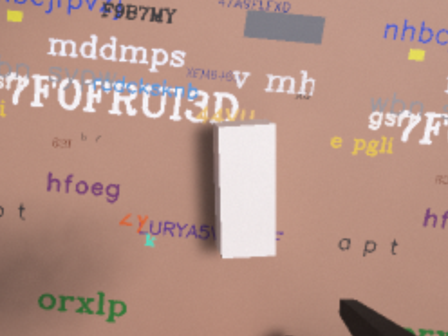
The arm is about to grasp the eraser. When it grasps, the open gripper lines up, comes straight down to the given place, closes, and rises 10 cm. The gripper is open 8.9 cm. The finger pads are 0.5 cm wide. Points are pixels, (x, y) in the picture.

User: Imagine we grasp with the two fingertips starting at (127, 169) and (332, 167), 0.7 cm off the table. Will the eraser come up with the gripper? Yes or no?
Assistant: Yes
